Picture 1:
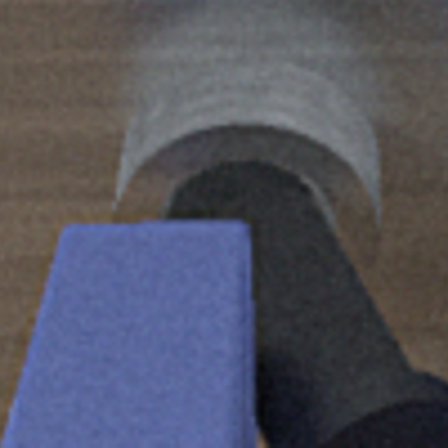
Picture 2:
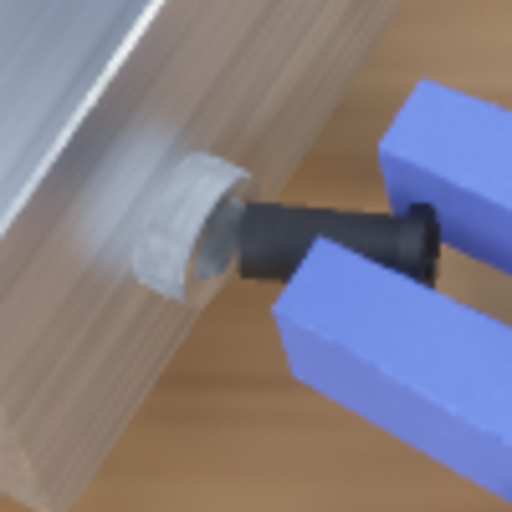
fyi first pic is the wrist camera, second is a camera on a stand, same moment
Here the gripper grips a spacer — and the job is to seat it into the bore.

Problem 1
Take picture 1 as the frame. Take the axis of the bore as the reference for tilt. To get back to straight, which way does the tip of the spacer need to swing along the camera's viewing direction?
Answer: Toward the camera
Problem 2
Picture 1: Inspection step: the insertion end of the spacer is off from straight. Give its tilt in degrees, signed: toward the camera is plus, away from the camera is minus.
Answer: -3°
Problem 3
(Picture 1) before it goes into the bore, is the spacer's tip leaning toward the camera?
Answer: no
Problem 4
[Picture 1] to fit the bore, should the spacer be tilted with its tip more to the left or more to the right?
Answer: right
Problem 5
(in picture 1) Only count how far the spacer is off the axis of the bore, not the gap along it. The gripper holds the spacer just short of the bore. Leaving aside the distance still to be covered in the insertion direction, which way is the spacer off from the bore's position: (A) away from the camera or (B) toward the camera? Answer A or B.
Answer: B
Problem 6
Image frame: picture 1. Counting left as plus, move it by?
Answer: 1 mm
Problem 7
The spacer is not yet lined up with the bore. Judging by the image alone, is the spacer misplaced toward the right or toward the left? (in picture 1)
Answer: Toward the right
